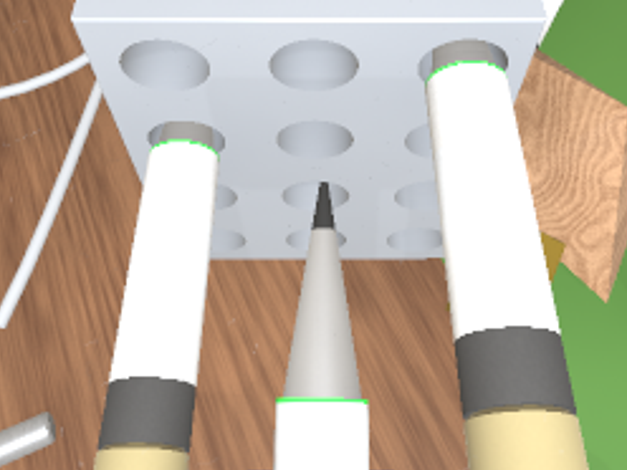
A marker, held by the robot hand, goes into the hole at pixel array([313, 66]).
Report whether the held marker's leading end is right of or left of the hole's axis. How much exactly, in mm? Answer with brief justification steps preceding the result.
Leading end at (323,182), hole at (313,66)
Gap along the axis ≈ 19.6 mm
Pushed straight in, it lands at (323,108)
Its miss has a component of 9.7 px right
Scale that way ≈ 4.25 px/mm
Offset = 9.7 / 4.25 = 2.3 mm
So: 2.3 mm right
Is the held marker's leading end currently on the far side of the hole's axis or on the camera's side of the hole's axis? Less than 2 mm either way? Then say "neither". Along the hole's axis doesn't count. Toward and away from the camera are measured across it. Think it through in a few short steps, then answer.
Leading end at (323,182), hole at (313,66)
Gap along the axis ≈ 19.6 mm
Pushed straight in, it lands at (323,108)
Its miss has a component of 41.5 px away from the camera
Scale that way ≈ 2.35 px/mm
Offset = 41.5 / 2.35 = 17.7 mm
So: far side
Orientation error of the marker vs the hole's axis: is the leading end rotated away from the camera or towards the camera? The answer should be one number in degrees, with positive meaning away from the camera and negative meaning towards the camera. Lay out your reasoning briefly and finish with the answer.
If it were straight, the marker would be seen about 64° from end-on
It's seen about 74° from end-on
Its back end leans 74 - 64 = 10° away from the camera, so its leading end points towards the camera
So: -10
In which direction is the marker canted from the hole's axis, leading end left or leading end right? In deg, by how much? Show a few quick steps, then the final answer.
Leading end at (323,182)
30 mm back along its center line: (322,328)
If it were straight, that would be at (324,323)
The difference has a component of 1.6 px left
At about 4.96 px/mm, that's 1.6 / 4.96 = 0.3 mm
Its back end leans asin(0.3 / 30) = 1° that way, so its leading end points right
So: 1° right
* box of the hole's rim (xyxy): [269, 39, 358, 91]
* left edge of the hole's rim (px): (269,66)
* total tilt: 10°
